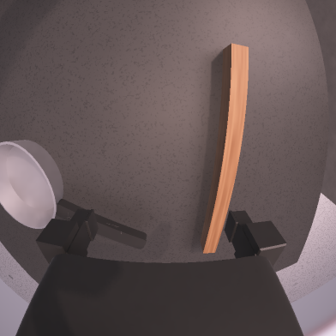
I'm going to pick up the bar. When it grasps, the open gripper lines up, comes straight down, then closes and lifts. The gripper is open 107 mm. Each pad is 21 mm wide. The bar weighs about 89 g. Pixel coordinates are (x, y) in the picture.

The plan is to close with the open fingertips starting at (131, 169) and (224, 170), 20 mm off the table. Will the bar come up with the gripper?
No.
